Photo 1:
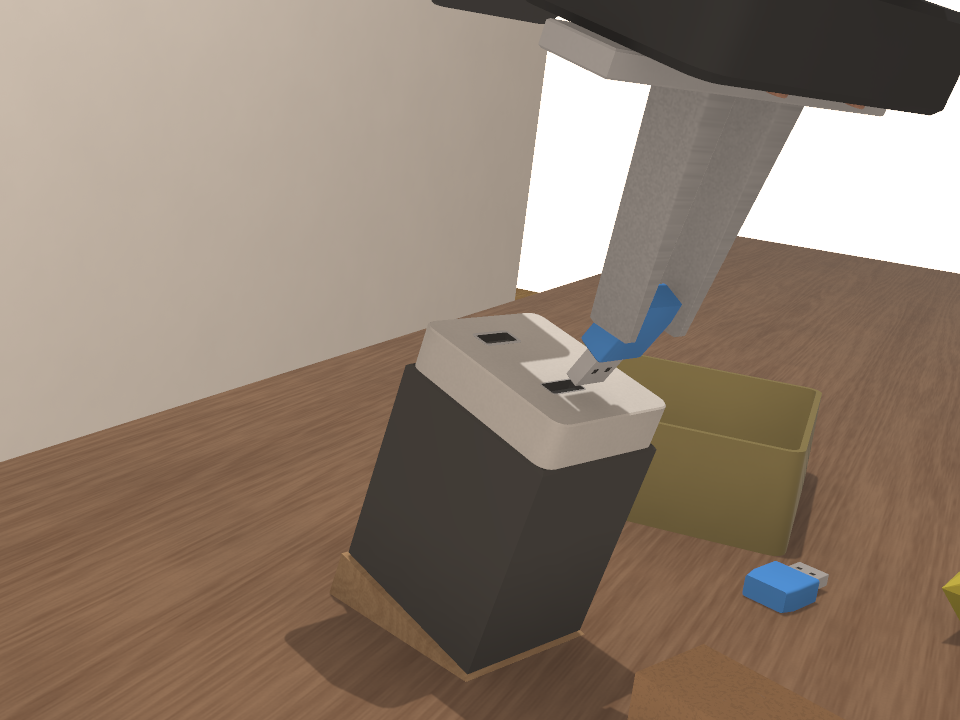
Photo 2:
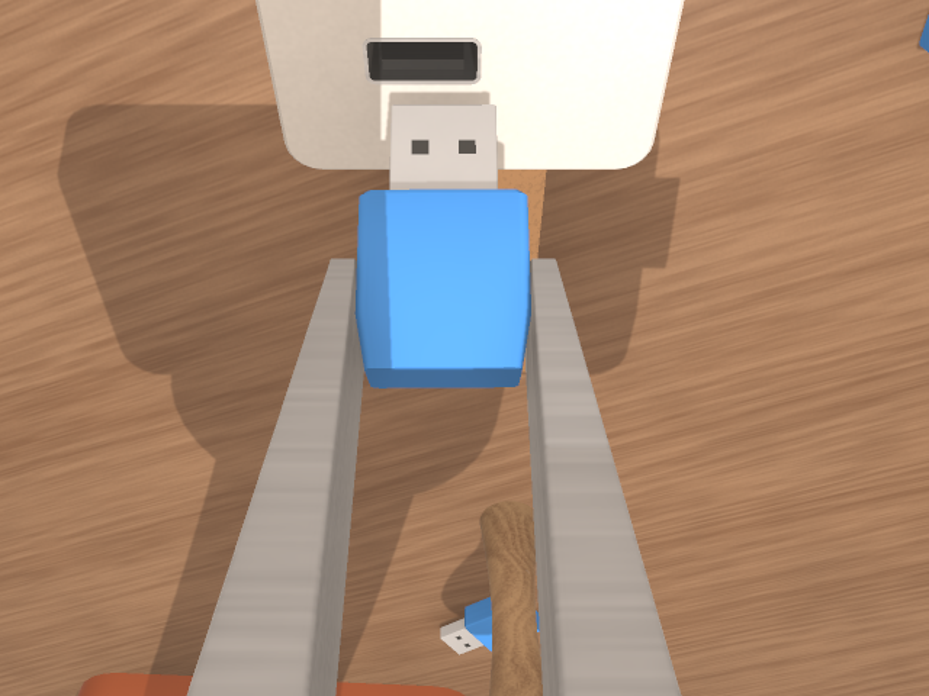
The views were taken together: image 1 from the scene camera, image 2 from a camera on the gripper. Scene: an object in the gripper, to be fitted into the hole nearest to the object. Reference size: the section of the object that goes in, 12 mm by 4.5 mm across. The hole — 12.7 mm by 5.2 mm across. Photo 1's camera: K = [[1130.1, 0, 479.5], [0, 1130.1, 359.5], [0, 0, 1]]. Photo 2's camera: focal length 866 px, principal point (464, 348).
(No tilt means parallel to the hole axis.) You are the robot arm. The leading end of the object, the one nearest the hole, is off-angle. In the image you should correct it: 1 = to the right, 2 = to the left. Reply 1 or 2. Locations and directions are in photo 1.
1

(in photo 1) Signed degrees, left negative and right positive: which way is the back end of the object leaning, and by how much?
+16.5°

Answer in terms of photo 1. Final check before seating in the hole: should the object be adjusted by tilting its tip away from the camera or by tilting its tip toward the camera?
It should be adjusted by tilting its tip 11.3° toward the camera.

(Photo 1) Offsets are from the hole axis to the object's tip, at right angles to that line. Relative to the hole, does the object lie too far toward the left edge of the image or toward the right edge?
It lies too far toward the right edge.
